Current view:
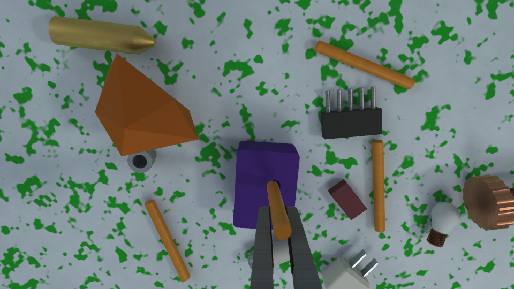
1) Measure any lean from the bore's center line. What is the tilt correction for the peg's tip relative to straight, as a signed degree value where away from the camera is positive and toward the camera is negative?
-6°
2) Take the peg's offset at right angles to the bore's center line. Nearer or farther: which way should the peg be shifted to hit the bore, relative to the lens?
Farther
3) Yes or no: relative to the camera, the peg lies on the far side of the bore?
No
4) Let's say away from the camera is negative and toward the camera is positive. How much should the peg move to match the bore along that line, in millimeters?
-2.3 mm
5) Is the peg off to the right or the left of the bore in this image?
The left
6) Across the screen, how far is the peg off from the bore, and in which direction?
1.3 mm to the left
